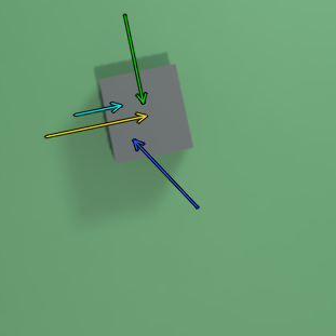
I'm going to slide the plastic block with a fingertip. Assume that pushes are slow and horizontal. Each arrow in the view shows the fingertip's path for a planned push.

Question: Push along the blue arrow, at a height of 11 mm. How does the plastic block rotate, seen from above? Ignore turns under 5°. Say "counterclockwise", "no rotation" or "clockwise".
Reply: clockwise
